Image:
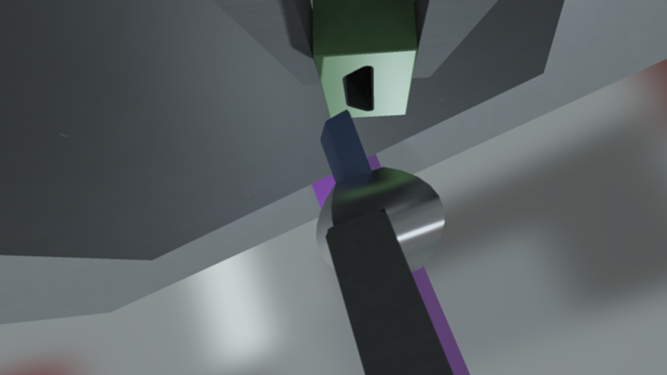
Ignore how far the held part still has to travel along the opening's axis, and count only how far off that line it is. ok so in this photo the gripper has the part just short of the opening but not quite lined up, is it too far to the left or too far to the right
too far to the left

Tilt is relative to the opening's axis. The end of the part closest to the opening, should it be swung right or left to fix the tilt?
It should be swung right.

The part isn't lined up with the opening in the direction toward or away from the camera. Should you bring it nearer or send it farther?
Farther

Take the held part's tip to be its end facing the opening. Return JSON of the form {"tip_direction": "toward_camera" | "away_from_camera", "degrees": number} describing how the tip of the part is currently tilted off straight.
{"tip_direction": "toward_camera", "degrees": 6.1}

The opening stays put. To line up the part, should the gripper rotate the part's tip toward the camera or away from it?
Rotate the tip 6.1° away from the camera.
